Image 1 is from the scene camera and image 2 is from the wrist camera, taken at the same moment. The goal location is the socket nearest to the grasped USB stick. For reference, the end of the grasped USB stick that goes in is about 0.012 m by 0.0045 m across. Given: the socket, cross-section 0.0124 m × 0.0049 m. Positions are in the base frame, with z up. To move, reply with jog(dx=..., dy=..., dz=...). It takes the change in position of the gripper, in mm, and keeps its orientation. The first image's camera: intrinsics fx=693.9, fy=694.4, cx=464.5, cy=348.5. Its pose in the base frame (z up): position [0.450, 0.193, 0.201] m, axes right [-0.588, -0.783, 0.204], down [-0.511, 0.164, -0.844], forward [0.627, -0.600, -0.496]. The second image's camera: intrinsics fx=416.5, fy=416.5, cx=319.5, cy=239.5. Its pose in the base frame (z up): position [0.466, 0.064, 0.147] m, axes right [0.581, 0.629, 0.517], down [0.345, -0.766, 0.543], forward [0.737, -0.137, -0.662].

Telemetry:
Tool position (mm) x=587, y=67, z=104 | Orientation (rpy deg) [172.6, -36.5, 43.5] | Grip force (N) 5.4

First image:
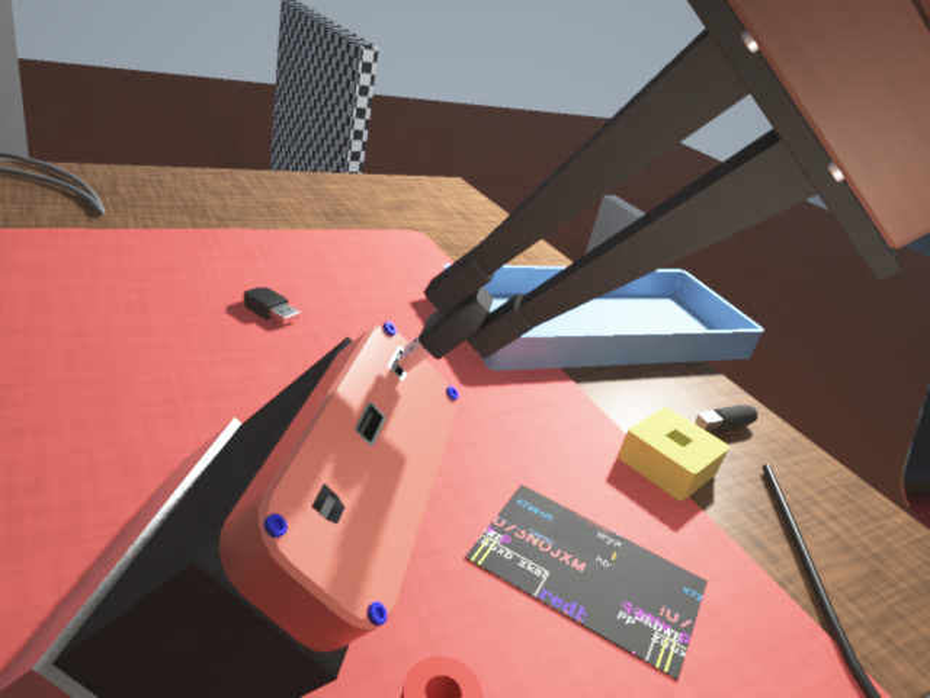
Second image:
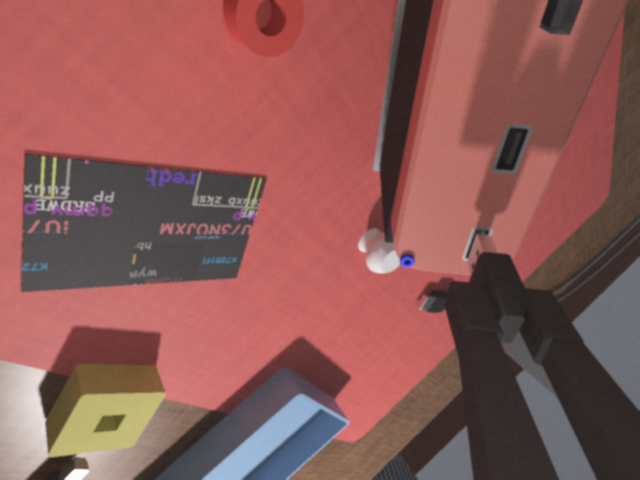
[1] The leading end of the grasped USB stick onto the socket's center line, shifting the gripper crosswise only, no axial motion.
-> jog(dx=0, dy=0, dz=0)

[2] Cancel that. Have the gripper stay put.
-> jog(dx=0, dy=0, dz=0)
